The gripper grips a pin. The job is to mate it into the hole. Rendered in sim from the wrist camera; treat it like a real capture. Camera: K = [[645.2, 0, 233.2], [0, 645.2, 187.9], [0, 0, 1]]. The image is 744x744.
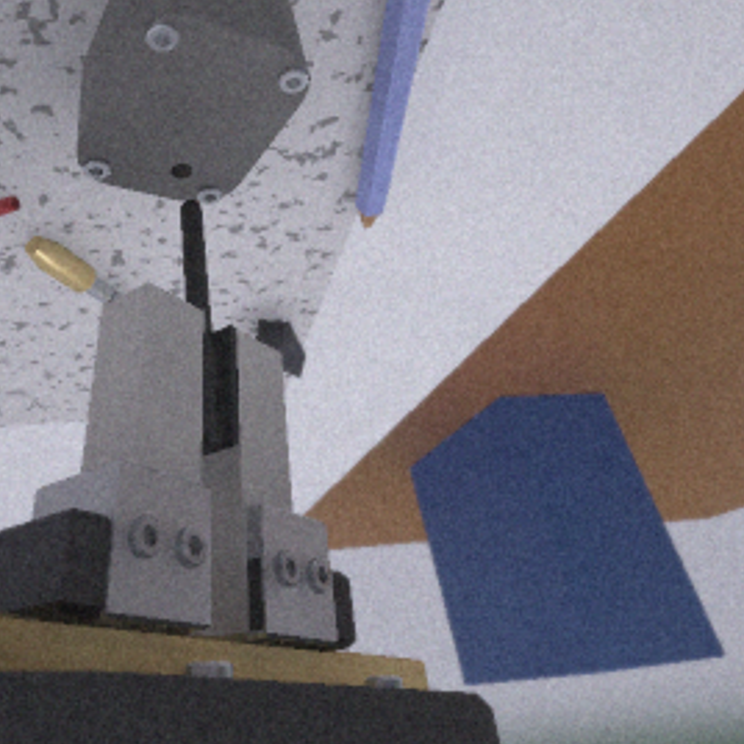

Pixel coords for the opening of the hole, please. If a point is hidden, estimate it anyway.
[182, 171]

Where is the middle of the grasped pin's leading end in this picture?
[190, 202]

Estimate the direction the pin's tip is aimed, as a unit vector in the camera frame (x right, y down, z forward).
[-0.10, -0.78, 0.62]

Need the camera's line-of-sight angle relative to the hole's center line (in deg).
50°

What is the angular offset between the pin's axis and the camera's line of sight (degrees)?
52°

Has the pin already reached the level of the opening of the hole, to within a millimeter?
no

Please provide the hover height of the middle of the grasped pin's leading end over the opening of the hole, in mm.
11 mm

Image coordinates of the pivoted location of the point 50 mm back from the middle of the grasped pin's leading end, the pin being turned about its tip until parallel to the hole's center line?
[208, 446]

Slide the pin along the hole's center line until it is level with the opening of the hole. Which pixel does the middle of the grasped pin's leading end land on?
[187, 162]

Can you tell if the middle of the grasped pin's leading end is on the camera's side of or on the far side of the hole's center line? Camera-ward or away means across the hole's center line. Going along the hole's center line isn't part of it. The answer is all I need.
camera's side

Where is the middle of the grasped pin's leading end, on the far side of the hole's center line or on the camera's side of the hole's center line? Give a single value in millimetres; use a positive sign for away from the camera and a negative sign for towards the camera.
-3
